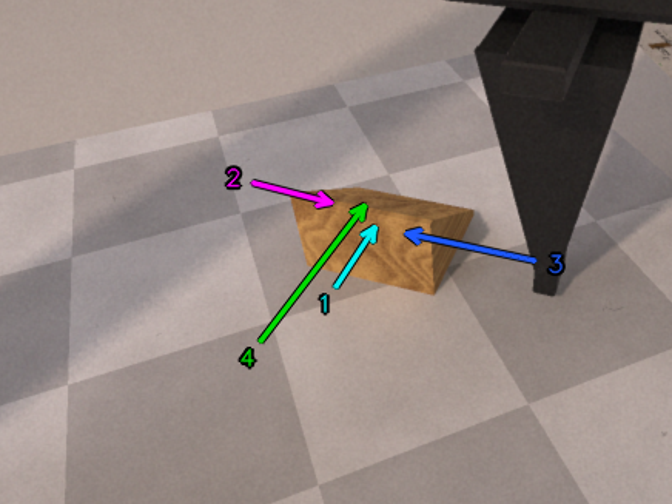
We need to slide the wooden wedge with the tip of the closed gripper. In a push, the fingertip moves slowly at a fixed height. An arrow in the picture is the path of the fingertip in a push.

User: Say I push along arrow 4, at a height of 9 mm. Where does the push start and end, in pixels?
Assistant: From (260, 340) to (364, 206)

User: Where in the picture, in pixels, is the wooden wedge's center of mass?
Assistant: (384, 227)

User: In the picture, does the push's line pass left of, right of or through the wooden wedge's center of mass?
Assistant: Left of it

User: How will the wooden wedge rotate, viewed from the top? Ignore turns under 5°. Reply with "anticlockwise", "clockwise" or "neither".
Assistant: clockwise
